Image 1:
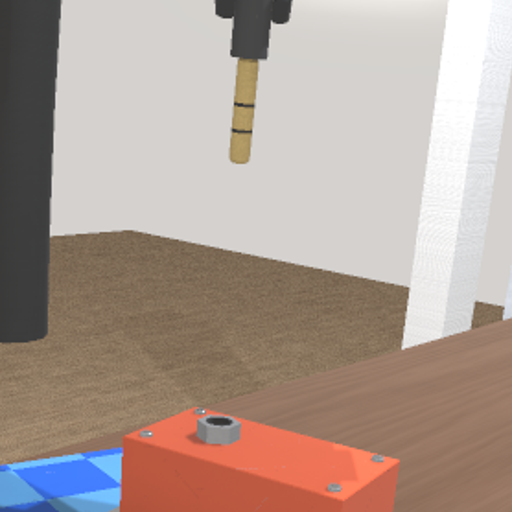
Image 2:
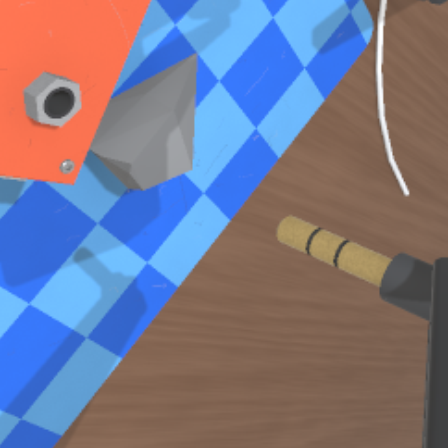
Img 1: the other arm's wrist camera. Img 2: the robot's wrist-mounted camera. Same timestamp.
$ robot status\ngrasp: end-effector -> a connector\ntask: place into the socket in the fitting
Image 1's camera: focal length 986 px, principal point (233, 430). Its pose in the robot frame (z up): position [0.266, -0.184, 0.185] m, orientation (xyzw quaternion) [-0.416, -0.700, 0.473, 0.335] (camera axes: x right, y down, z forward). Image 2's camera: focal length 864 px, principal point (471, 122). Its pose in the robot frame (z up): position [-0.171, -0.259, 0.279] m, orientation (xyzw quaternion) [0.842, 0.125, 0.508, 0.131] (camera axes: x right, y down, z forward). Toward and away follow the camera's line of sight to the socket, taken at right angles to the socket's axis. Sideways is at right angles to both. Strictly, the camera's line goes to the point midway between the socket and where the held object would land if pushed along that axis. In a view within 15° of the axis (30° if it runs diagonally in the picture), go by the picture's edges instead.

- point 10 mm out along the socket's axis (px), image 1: (221, 392)

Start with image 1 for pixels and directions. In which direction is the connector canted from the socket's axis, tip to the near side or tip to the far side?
far side
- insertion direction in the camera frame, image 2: [-0.82, -0.35, 0.45]
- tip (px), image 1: (238, 162)
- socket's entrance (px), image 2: (59, 103)
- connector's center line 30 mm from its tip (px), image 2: (394, 276)
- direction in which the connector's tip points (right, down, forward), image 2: [-0.87, -0.30, 0.39]
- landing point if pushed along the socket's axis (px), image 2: (59, 102)
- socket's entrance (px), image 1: (219, 421)
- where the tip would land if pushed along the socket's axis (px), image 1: (219, 421)
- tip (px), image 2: (283, 227)
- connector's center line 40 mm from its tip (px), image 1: (252, 20)

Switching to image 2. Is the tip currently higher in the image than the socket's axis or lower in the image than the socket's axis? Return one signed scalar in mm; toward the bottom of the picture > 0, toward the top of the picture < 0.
0

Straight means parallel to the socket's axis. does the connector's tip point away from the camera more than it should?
no

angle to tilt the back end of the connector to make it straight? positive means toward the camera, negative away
+3.0°
